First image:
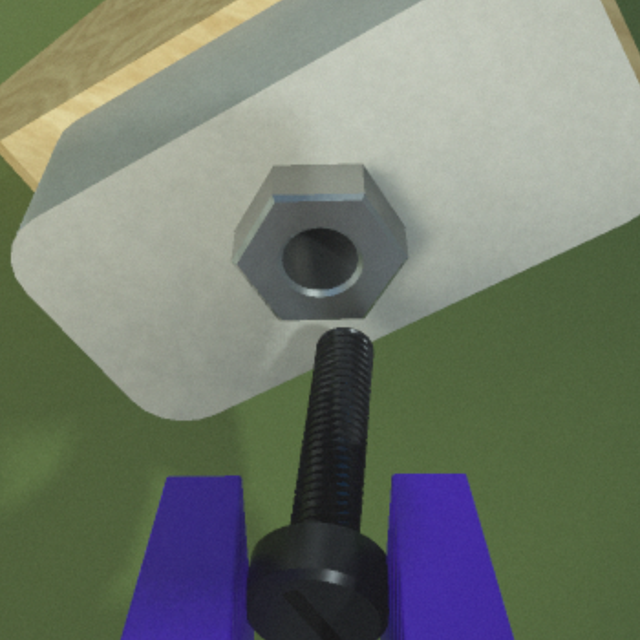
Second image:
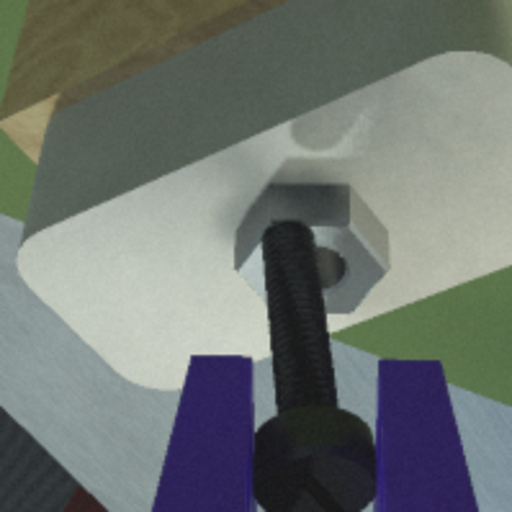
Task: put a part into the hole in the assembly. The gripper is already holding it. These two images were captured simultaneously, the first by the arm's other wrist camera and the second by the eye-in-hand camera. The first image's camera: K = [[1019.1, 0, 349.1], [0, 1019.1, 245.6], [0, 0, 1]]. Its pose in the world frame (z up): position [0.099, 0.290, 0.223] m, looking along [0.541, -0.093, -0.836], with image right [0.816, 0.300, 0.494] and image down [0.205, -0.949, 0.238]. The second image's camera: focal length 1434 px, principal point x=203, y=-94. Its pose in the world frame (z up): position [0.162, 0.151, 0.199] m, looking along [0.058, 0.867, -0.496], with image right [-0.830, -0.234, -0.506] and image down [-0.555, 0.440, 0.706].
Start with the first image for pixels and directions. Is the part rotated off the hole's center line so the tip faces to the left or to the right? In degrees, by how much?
5.6 degrees right
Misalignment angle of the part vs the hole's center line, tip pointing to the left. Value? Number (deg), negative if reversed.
-5.6
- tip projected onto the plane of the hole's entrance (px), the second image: x=288, y=217
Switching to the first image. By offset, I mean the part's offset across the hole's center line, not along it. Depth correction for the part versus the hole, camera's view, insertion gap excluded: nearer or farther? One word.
nearer
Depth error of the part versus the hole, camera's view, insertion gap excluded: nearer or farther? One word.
farther
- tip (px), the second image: x=287, y=237
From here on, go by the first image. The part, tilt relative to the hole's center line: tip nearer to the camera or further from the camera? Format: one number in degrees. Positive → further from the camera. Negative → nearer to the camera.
-1.9
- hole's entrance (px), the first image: x=320, y=262
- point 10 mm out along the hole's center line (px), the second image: x=311, y=359
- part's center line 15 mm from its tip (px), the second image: x=303, y=373
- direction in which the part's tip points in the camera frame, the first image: [0.07, -0.59, 0.80]
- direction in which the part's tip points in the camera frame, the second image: [-0.03, -0.53, 0.85]
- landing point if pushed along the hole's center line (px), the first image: x=344, y=329
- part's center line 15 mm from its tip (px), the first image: x=329, y=486
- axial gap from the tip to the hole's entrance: 2.4 mm
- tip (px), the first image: x=345, y=347
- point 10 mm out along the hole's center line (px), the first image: x=320, y=340
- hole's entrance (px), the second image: x=311, y=271
